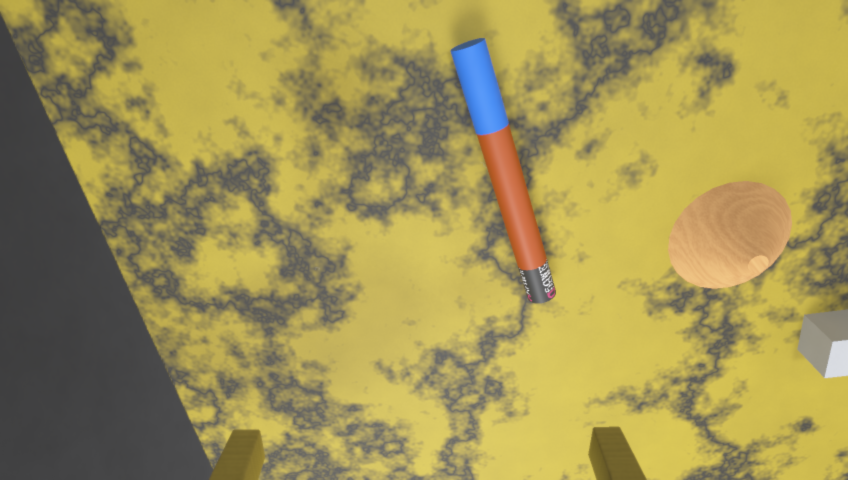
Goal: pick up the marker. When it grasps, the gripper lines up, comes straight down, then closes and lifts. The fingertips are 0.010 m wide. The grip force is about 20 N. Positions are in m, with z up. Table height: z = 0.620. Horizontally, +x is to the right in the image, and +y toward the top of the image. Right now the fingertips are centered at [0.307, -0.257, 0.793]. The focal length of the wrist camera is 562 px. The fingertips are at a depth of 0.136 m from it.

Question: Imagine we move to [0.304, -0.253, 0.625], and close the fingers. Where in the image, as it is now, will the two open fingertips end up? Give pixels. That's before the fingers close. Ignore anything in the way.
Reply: [340, 178] and [497, 177]

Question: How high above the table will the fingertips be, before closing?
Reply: 0.005 m

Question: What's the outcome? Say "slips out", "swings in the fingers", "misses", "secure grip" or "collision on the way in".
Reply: collision on the way in

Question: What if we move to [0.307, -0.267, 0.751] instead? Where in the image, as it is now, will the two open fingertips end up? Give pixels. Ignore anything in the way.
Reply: [300, 366] and [550, 364]

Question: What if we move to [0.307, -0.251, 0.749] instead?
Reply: [296, 320] and [554, 318]
